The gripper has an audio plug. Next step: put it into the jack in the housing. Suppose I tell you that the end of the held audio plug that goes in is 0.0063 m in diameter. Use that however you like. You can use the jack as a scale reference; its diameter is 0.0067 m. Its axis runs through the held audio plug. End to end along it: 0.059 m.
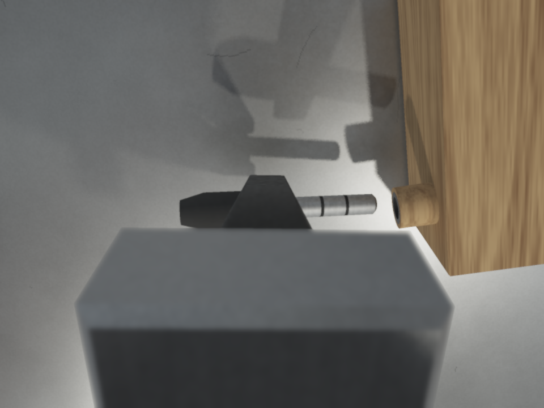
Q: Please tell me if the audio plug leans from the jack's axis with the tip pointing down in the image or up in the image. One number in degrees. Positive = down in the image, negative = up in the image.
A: +5
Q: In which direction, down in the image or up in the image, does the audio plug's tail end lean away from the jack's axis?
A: up
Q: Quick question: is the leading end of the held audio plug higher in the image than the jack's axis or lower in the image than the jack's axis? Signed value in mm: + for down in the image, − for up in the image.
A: -2.2
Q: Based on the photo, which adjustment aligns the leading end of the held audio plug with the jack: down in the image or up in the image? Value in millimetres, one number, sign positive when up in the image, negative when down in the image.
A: -2.2
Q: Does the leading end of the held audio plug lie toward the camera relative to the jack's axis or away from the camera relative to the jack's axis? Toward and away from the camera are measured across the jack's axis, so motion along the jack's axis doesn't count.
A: away
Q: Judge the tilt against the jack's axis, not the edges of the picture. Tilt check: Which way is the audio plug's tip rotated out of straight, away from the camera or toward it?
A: The tip is rotated 11° away from the camera.
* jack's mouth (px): (396, 208)
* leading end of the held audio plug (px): (374, 203)
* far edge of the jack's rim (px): (394, 208)
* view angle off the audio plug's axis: 71°
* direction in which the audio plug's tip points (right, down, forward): [0.99, -0.04, 0.12]
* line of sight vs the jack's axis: 79°
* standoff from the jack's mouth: 5.4 mm
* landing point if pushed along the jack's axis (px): (392, 201)
